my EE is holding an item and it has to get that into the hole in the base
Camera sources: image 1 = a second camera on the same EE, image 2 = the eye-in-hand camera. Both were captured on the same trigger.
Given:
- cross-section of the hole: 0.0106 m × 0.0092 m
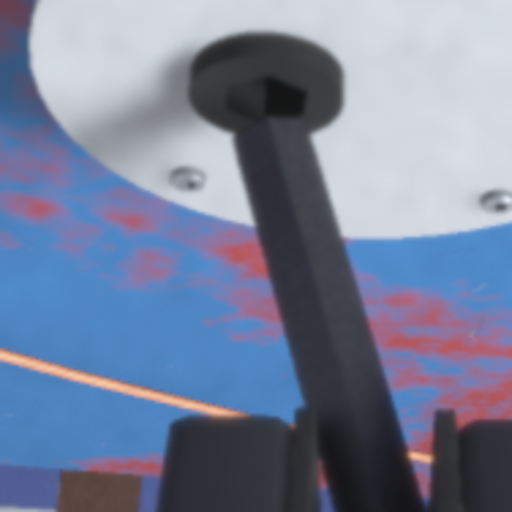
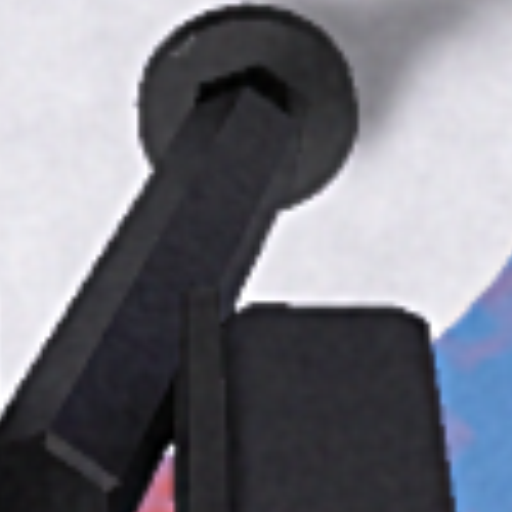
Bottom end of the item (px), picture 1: [269, 135]
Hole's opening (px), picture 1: [266, 100]
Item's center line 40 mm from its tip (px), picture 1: [366, 467]
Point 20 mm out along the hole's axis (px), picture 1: [258, 257]
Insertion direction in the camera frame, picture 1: [0.01, -0.90, 0.44]
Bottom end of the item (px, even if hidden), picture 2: [245, 140]
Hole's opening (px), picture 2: [248, 121]
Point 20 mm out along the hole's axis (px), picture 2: [264, 246]
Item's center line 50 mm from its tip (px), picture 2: [45, 505]
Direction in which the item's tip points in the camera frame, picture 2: [0.31, -0.36, 0.88]
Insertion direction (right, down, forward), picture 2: [0.03, -0.40, 0.92]
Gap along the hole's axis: 4.3 mm
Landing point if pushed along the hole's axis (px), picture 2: [242, 115]
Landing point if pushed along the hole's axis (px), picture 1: [271, 102]
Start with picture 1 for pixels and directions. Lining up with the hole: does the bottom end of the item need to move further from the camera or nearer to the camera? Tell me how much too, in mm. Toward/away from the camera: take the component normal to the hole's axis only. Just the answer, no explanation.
Nearer, 0.4 mm
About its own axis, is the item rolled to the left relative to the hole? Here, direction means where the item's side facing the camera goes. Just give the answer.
Yes
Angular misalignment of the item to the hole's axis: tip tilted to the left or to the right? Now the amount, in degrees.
Left, 17°
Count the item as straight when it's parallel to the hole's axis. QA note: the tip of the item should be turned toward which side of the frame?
Right
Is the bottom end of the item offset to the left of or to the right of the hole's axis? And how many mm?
Right, 0.5 mm
